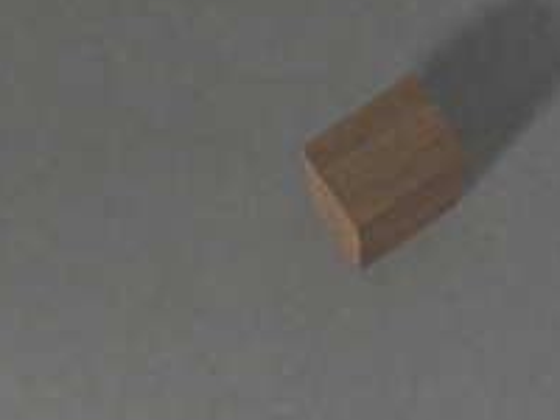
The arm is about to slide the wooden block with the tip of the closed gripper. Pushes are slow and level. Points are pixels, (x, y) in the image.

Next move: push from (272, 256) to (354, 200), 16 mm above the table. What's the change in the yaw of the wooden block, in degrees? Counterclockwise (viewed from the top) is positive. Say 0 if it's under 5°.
0
